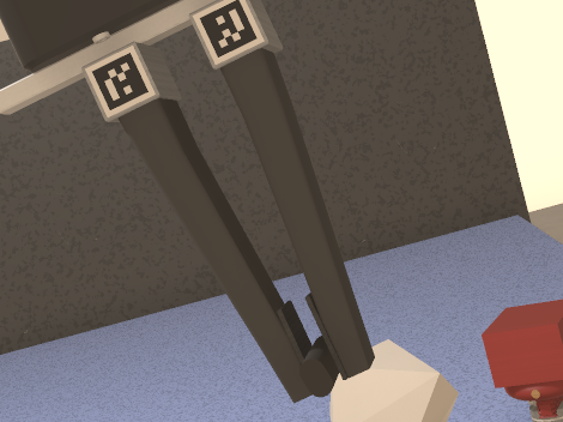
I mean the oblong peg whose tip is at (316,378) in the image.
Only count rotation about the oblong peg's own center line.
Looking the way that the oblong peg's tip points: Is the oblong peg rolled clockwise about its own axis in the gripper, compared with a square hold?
Yes

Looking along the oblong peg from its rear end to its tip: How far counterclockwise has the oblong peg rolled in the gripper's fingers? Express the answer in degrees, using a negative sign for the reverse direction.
-7.5

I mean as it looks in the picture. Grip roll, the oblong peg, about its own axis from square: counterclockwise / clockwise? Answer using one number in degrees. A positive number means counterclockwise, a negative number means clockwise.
7.5

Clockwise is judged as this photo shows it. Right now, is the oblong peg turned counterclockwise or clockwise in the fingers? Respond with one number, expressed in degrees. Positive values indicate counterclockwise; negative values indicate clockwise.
7.5
